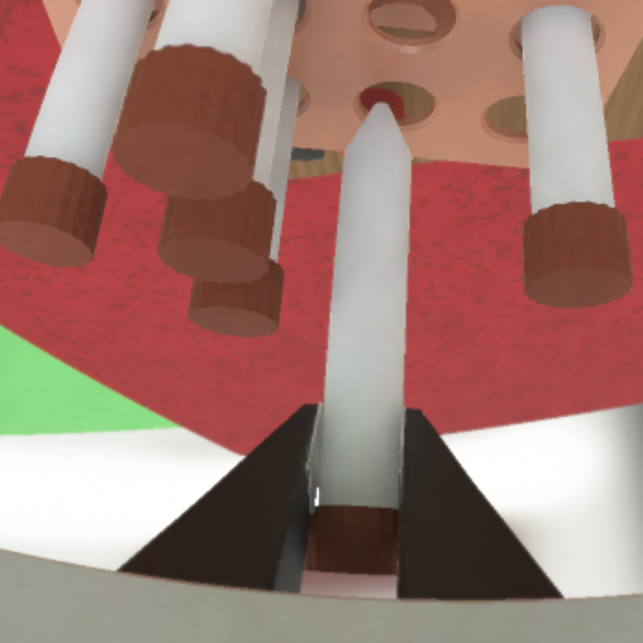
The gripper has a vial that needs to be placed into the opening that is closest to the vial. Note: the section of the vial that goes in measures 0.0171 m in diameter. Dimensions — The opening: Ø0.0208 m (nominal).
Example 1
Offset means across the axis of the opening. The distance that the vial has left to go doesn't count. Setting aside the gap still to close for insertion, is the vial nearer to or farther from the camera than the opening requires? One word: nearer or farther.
nearer
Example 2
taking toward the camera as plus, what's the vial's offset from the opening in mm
+4.2 mm
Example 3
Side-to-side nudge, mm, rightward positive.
3.9 mm
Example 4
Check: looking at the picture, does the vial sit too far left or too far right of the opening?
Too far left
